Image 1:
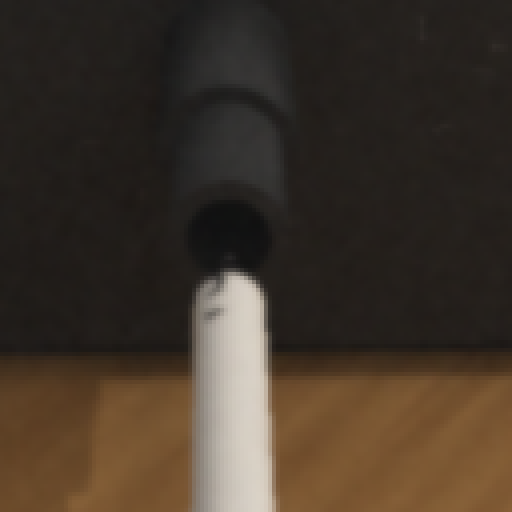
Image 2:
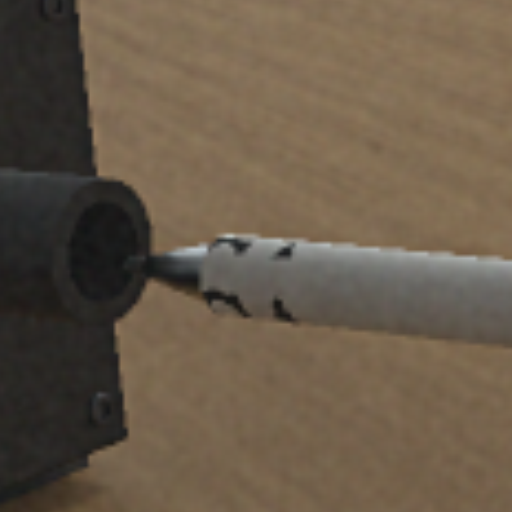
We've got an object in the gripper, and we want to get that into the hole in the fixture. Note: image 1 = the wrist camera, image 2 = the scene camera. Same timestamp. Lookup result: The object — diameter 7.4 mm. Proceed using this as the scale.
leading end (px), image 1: [228, 257]
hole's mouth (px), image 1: [228, 239]
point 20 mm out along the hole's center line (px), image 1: [229, 315]
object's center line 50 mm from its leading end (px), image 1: [231, 476]
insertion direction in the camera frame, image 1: [-0.04, -0.57, 0.82]
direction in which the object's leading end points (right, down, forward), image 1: [-0.04, -0.57, 0.82]
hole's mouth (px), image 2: [103, 251]
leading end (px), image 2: [124, 264]
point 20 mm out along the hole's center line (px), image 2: [262, 268]
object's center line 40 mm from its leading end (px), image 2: [462, 299]
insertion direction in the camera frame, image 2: [-0.72, 0.04, 0.69]
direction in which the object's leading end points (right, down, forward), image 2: [-0.72, 0.04, 0.69]
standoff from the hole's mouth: 2.7 mm
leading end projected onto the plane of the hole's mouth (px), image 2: [104, 262]
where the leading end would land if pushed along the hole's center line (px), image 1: [228, 248]

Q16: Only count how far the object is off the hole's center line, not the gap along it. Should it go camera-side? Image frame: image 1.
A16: Yes.

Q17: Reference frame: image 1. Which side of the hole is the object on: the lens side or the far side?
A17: the far side

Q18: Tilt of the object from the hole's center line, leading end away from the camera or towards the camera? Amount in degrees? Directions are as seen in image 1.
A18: 0°
